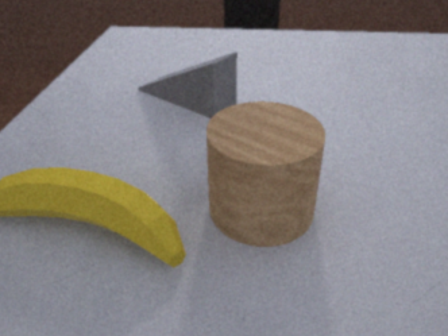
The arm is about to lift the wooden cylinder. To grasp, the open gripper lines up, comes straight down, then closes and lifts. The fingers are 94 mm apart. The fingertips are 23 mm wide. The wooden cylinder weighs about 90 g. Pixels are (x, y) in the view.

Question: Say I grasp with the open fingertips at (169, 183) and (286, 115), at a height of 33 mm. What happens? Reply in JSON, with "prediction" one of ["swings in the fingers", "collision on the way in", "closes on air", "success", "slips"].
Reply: {"prediction": "success"}
